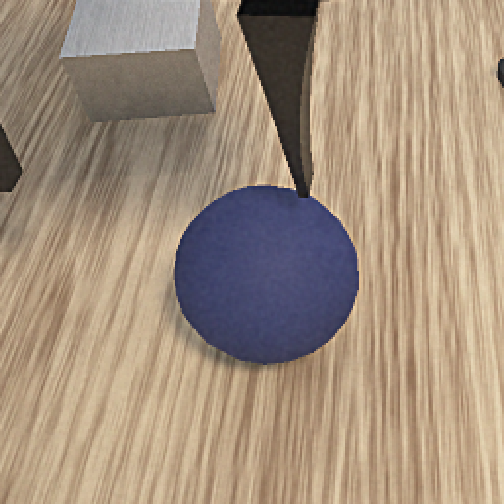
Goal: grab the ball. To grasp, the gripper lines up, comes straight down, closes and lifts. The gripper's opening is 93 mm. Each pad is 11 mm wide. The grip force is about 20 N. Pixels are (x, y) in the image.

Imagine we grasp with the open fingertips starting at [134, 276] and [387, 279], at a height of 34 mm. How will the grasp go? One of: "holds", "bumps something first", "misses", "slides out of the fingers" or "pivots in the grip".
holds
